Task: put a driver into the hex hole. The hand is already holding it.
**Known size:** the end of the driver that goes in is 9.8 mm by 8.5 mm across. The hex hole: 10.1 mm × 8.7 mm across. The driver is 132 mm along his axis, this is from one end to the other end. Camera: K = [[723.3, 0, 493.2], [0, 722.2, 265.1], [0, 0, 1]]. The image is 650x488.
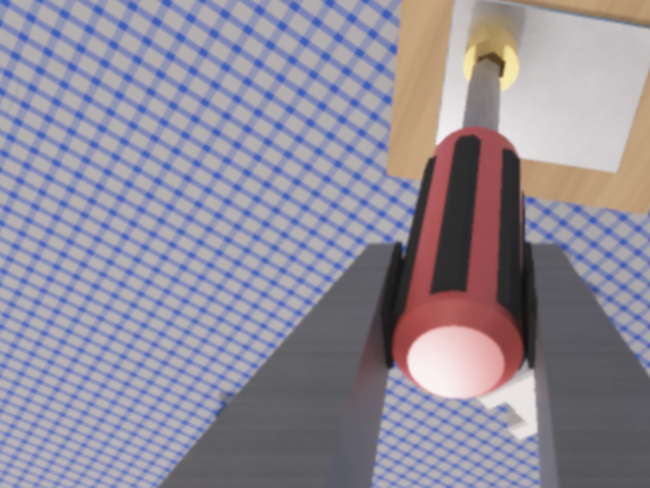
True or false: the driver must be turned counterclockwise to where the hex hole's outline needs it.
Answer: False

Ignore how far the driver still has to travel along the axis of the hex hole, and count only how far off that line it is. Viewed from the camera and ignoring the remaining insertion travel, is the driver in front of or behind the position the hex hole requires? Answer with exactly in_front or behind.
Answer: behind

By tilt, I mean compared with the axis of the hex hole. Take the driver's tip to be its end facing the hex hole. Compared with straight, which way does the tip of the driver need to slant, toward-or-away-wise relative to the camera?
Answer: Toward the camera

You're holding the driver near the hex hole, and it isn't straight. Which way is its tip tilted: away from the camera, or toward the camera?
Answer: away

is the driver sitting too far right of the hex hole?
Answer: no
